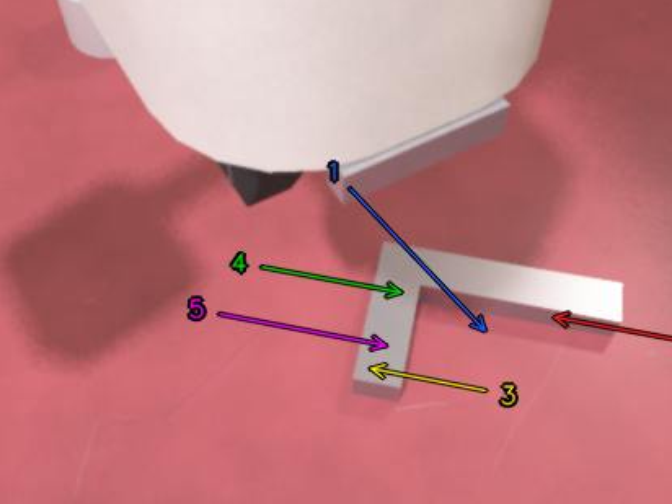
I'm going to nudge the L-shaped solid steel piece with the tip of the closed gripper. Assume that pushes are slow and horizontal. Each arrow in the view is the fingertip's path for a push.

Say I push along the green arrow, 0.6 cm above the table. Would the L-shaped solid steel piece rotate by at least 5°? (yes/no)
no

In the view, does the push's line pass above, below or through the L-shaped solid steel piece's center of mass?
Through it

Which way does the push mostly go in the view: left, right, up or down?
right

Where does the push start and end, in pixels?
From [261, 267] to [400, 292]
